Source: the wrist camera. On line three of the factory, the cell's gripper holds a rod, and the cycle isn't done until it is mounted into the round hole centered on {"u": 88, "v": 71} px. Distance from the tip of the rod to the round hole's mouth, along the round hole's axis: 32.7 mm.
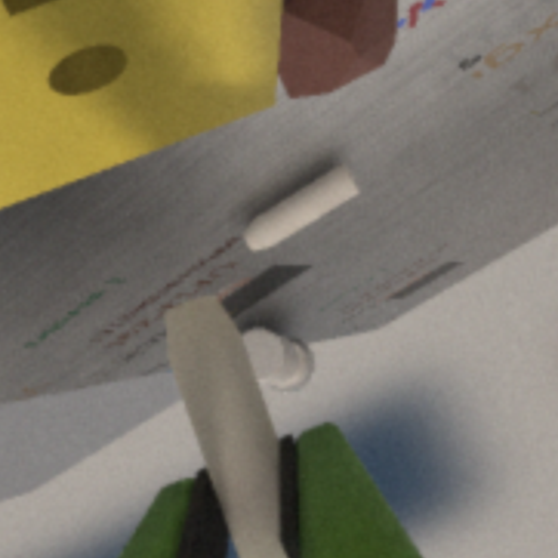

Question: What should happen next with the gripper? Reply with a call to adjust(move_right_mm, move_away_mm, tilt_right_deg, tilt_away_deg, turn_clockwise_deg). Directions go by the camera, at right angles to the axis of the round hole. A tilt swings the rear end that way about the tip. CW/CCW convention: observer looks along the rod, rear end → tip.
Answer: adjust(-1.5, -8.9, 2, -6, 0)

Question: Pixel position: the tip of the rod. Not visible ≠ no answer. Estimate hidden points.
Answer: (189, 304)

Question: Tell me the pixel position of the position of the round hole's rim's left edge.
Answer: (49, 85)

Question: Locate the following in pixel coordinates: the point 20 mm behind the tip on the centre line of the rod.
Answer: (236, 435)

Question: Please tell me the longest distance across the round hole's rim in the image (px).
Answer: 83

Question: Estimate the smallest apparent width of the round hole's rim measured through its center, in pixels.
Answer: 44

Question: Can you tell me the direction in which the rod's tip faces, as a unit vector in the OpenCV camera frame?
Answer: [-0.33, -0.94, -0.07]

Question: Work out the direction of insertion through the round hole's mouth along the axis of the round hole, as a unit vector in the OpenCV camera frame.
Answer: [-0.36, -0.93, 0.03]

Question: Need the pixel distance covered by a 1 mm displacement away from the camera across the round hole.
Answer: 3.9

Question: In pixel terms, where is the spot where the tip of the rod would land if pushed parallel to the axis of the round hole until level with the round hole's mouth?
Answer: (109, 97)
